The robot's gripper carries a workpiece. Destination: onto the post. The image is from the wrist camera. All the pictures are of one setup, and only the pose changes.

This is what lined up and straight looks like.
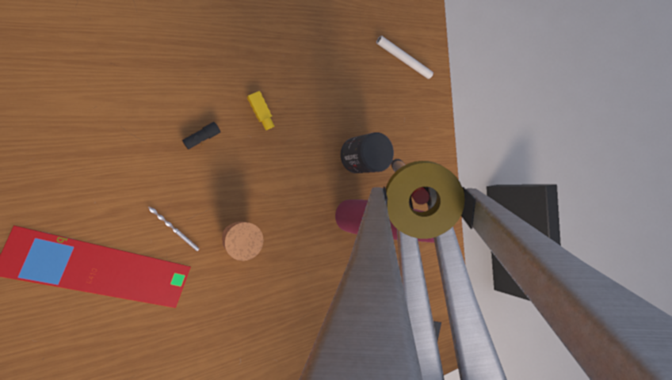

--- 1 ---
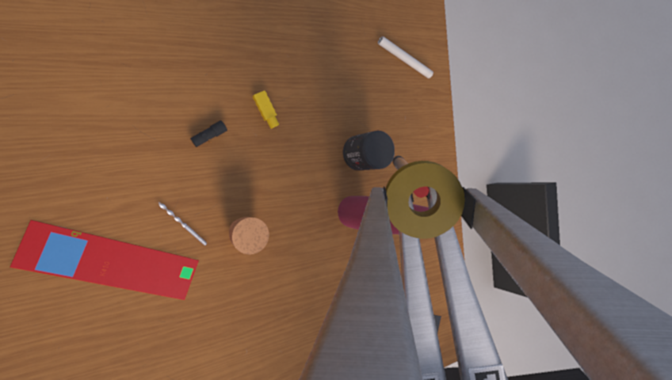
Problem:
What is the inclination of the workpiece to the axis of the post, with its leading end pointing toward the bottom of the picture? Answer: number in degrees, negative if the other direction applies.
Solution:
0

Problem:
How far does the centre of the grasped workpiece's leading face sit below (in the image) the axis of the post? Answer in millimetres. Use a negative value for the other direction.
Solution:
0.3

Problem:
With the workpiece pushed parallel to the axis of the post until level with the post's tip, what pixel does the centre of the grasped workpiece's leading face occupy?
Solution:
(417, 191)

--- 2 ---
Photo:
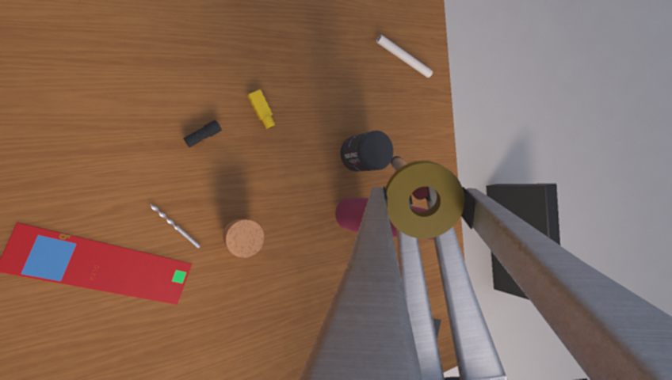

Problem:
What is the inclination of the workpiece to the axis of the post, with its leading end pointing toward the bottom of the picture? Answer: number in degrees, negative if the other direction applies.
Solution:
0

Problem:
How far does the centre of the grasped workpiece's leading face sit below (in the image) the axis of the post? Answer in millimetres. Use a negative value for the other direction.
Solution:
1.5

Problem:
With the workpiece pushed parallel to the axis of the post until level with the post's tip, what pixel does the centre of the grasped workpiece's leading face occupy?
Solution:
(420, 195)

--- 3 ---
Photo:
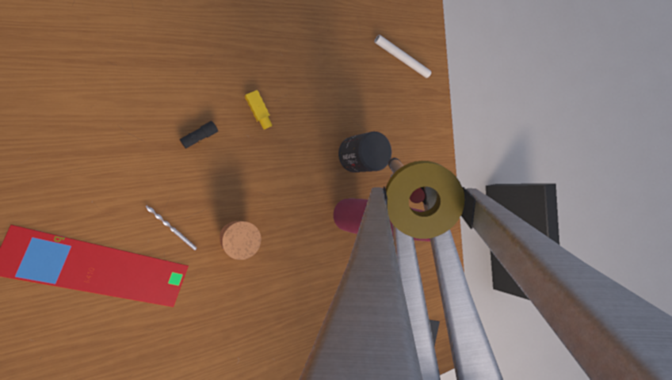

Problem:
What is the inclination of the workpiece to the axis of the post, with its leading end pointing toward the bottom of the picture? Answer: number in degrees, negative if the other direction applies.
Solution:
0

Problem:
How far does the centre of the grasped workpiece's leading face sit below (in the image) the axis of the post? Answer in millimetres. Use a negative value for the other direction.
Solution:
0.5

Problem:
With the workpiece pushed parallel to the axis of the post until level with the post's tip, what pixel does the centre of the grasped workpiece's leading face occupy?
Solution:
(421, 197)

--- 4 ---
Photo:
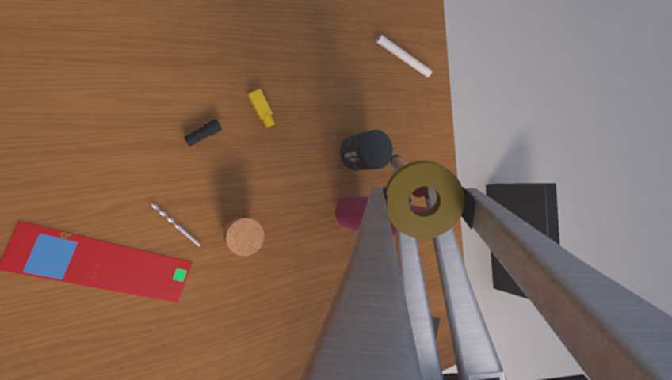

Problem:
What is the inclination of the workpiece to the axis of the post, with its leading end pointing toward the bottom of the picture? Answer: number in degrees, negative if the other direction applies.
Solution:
0

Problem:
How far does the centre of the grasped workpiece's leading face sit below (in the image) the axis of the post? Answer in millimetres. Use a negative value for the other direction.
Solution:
2.0

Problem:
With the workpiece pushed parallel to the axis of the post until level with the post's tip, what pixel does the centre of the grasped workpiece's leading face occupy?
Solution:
(419, 194)
